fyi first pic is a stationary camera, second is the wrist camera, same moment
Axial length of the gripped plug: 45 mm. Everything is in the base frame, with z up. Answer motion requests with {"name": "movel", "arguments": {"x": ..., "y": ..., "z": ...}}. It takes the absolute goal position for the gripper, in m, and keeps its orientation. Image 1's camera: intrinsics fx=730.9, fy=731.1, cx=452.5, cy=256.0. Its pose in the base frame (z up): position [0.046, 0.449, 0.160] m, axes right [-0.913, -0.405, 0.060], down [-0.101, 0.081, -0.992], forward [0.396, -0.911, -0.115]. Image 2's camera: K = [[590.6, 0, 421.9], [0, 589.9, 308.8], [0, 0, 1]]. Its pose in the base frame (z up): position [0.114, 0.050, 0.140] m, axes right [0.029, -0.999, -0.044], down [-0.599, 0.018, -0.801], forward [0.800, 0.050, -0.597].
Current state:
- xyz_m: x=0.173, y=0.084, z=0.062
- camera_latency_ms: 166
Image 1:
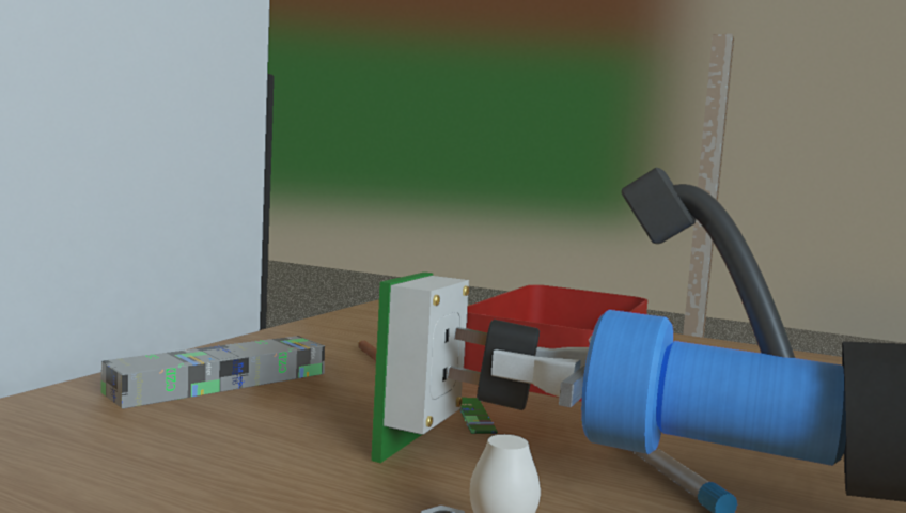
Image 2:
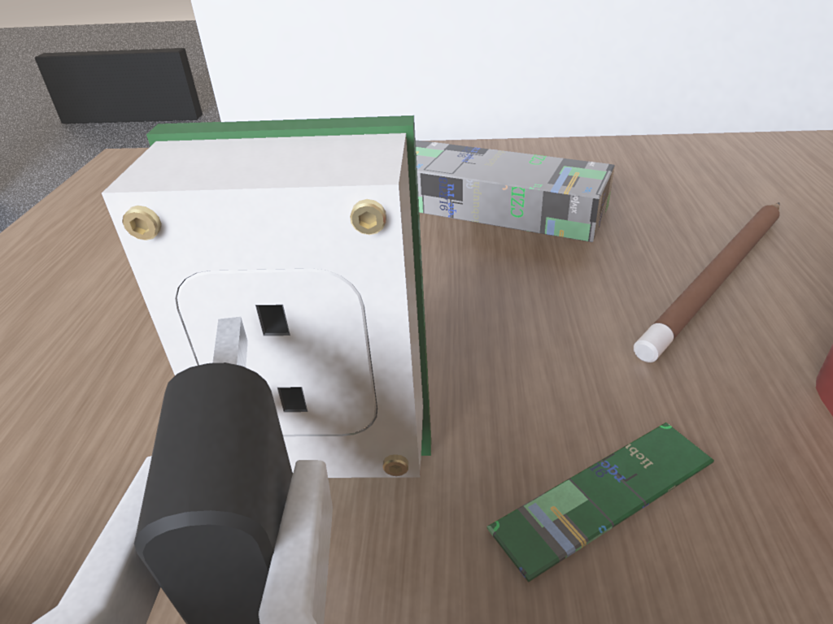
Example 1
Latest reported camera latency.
166 ms
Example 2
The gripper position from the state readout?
x=0.173, y=0.084, z=0.062
